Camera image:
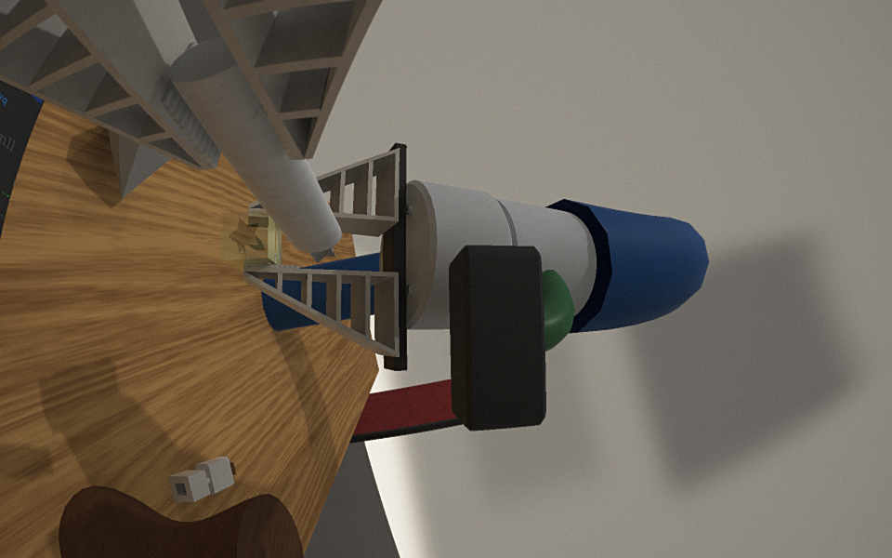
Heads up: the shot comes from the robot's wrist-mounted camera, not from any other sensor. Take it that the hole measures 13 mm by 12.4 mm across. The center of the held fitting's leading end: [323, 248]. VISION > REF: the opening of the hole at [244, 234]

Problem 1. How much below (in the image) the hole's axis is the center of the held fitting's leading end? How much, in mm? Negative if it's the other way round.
6
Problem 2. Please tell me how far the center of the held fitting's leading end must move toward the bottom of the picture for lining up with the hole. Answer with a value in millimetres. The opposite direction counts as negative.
-6
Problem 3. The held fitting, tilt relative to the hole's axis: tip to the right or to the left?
right
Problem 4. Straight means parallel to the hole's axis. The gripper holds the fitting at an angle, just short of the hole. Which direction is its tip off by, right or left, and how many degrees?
Right, 9 degrees
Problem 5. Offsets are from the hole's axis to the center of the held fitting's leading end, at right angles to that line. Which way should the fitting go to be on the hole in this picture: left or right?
left
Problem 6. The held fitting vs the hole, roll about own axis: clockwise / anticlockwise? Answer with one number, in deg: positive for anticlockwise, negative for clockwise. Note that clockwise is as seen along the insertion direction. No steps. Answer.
-4
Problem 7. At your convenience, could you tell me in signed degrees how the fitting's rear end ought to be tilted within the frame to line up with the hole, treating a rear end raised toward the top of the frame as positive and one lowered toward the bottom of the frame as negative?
-11°
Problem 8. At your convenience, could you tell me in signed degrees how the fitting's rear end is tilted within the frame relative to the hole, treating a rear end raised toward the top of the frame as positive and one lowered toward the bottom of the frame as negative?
+11°
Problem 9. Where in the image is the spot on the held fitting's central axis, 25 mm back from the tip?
[300, 212]
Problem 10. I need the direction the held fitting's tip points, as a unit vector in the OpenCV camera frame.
[-0.02, 0.32, 0.95]
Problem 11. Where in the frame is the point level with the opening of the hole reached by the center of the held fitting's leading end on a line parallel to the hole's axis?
[327, 254]
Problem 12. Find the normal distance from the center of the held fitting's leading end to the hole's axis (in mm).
32 mm
